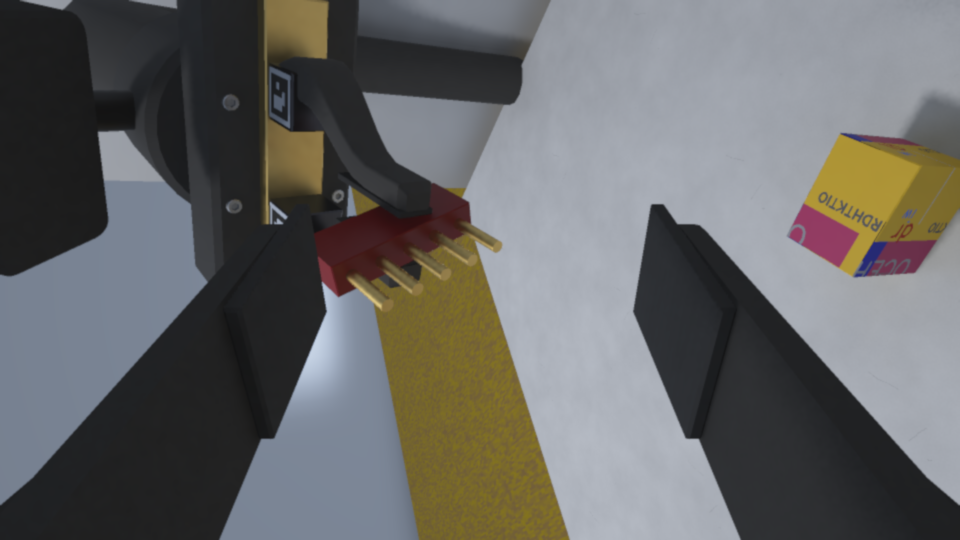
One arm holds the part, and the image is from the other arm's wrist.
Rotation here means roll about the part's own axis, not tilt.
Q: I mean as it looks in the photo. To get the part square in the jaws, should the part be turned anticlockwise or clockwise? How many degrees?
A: clockwise, 16°

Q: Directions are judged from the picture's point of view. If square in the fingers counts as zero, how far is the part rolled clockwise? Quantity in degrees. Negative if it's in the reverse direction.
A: -16
